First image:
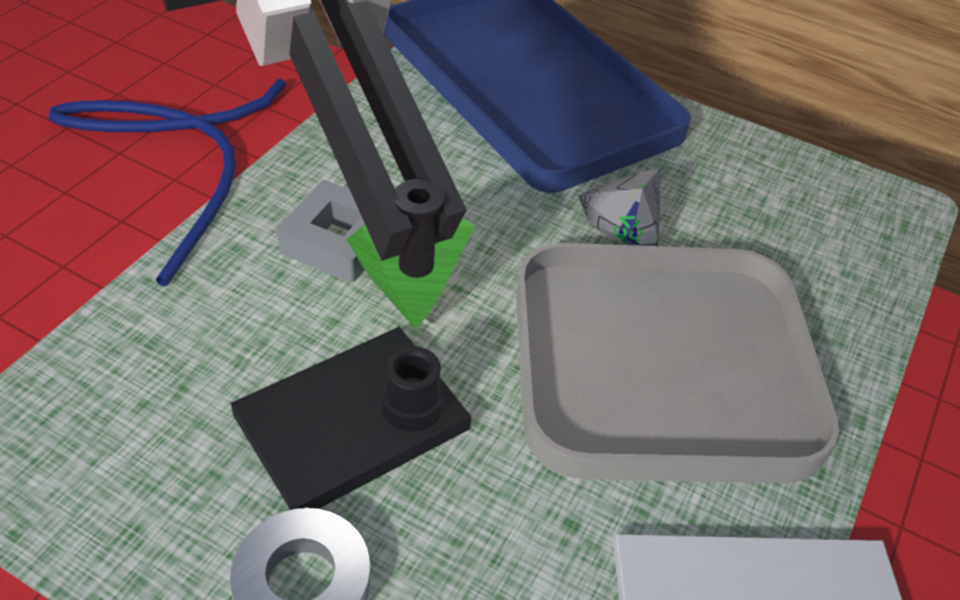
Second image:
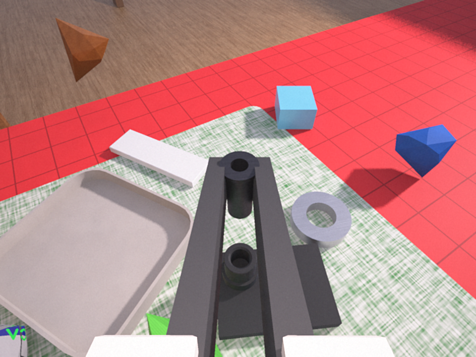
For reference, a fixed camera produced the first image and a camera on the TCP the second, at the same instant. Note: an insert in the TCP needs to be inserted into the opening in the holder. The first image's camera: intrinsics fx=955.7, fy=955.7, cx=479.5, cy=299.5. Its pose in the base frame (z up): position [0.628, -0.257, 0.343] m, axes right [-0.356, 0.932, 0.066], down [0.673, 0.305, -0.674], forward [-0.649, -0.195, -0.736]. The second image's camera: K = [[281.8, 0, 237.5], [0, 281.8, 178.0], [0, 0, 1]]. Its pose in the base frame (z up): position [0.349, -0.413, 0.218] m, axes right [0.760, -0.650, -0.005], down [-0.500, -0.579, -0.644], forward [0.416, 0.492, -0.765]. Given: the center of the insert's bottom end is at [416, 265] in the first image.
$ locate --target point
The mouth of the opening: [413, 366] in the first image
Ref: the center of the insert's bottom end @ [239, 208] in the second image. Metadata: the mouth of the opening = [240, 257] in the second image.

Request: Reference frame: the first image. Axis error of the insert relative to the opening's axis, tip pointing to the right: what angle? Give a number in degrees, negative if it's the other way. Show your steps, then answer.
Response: Tip at [416, 265]
30 mm back along its center line: [418, 203]
If it were straight, that would be at [417, 203]
The difference has a component of 0.6 px to the right
At about 2.96 px/mm, that's 0.6 / 2.96 = 0.2 mm
Its back end leans asin(0.2 / 30) = 0° that way
Answer: 0
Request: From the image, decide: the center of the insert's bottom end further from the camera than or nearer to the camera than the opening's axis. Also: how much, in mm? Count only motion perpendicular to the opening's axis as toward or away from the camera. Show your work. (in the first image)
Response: The first image: tip at [416, 265], opening at [413, 366]
The second image: tip at [239, 208], opening at [240, 257]
Let g be the gap along the axis, d the offset away from the first image's camera, and s the offset to the right in the first image
s ≈ 0.3 mm
In the first image it looks 36.7 mm out along the axis: 0.62 g + 0.78 d = 36.7
In the second image it looks 24.6 mm out along the axis: 0.41 g - 0.81 d + 0.41 s = 24.6
Solving: g = 59.4 mm, d = -0.2 mm
Answer: 0.2 mm nearer
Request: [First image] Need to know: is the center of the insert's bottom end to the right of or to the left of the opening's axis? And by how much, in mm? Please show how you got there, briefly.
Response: Tip at [416, 265], opening at [413, 366]
Gap along the axis ≈ 59.2 mm
Pushed straight in, it lands at [413, 366]
Its miss has a component of 0.7 px to the right
Scale that way ≈ 2.46 px/mm
Offset = 0.7 / 2.46 = 0.3 mm
Answer: 0.3 mm right
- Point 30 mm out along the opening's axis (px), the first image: [414, 318]
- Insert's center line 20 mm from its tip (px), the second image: [239, 184]
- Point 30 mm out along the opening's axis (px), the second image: [240, 236]
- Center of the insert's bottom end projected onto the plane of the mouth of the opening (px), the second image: [239, 257]
